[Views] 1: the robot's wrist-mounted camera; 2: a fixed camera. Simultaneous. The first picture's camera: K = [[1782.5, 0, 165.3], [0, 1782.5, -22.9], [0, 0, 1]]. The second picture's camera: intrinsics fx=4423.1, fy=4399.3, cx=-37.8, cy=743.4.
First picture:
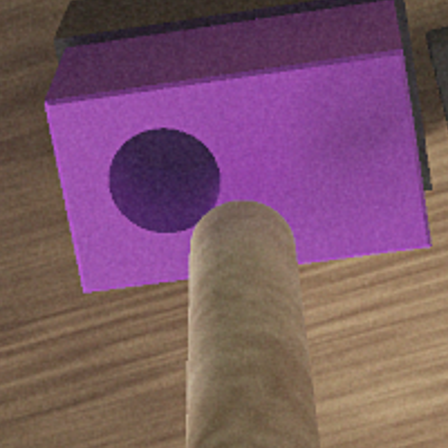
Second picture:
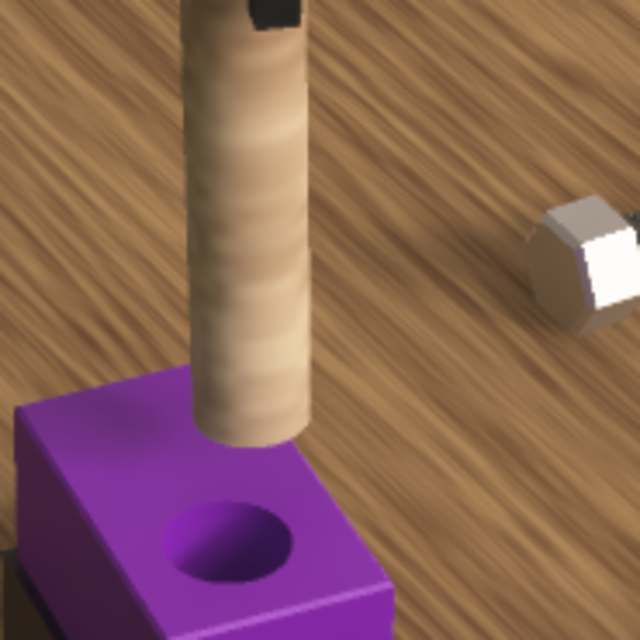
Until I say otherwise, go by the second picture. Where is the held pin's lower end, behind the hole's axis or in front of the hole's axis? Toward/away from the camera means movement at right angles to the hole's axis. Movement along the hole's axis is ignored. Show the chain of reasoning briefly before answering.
The second picture: tip at (251, 413), hole at (227, 542)
The first picture: tip at (242, 249), hole at (164, 181)
Let g be the gap along the axis, d the offset away from the second picture's camera, and s the offset to the right in the second picture
s ≈ 2.5 mm
In the second picture it looks 14.8 mm out along the axis: 0.78 g + 0.63 d = 14.8
In the first picture it looks 11.5 mm across the axis (right is positive): 1.0 d - 0.07 s = 11.5
Solving: g = 9.5 mm, d = 11.7 mm
Final answer: behind
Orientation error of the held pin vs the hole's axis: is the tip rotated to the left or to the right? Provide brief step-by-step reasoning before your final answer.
Tip at (251, 413)
50 mm back along its center line: (243, 35)
If it were straight, that would be at (259, 45)
The difference has a component of 16.0 px to the left
At about 9.31 px/mm, that's 16.0 / 9.31 = 1.7 mm
Its back end leans asin(1.7 / 50) = 2° that way, so its tip points to the right
Final answer: right
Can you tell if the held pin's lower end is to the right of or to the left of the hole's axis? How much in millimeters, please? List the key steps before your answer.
Tip at (251, 413), hole at (227, 542)
Gap along the axis ≈ 9.7 mm
Pushed straight in, it lands at (249, 479)
Its miss has a component of 21.5 px to the right
Scale that way ≈ 8.68 px/mm
Offset = 21.5 / 8.68 = 2.5 mm
Final answer: right, 2.5 mm
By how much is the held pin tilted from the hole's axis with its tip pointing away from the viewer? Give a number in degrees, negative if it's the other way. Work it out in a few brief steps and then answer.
If it were straight, the held pin would be seen about 53° from end-on
It's seen about 55° from end-on
Its back end leans 55 - 53 = 2° away from the viewer, so its tip points toward the viewer
Final answer: -2
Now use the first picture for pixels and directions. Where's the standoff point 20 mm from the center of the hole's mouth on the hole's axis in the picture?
(152, 243)
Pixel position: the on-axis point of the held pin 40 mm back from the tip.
(250, 397)
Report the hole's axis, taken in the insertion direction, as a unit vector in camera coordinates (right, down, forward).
[0.07, -0.27, 0.96]
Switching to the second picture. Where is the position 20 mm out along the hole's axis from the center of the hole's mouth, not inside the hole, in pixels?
(229, 403)
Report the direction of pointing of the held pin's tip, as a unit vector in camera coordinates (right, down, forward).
[0.06, 0.77, 0.63]
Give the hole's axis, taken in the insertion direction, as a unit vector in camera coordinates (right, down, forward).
[0.03, 0.75, 0.67]
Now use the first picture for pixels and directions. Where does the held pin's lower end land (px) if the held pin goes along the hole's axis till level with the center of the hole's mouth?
(244, 219)
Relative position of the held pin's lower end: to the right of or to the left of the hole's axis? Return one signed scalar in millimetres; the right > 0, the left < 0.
+11.3
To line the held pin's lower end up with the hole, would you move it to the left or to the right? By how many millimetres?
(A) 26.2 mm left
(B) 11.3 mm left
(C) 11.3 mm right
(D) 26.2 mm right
B
